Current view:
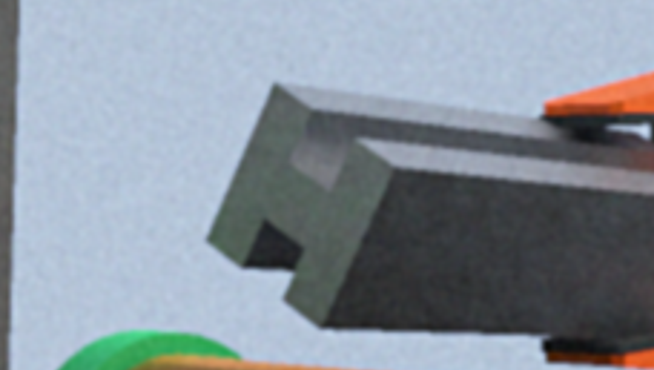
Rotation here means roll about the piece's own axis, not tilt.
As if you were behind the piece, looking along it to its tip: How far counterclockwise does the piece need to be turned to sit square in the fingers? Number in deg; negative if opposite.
-28
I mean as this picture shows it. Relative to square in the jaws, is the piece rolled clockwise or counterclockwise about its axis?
Clockwise
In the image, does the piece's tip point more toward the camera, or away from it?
Toward
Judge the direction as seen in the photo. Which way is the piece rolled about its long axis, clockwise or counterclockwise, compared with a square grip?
Clockwise
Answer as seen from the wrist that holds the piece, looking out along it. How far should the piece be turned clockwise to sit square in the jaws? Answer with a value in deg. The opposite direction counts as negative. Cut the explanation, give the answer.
28
